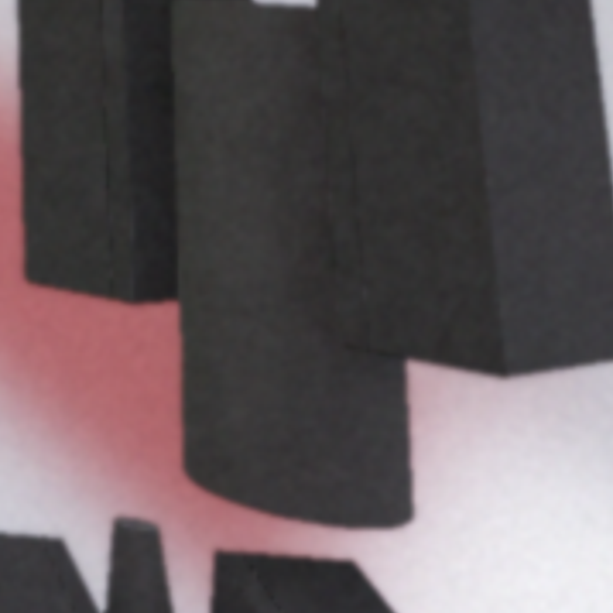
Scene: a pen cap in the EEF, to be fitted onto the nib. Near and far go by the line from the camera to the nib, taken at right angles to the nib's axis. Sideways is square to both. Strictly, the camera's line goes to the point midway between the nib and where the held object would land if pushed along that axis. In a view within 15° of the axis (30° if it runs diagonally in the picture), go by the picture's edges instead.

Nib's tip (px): (135, 523)
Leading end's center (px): (294, 494)
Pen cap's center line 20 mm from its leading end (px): (285, 238)
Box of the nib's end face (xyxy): [111, 515, 160, 530]
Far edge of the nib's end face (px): (136, 517)
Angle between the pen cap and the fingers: 2 degrees
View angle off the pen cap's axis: 77 degrees
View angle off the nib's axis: 76 degrees
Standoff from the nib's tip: 3.5 mm
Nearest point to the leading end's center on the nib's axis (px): (134, 476)
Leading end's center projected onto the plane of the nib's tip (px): (298, 541)
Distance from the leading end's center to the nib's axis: 12.5 mm
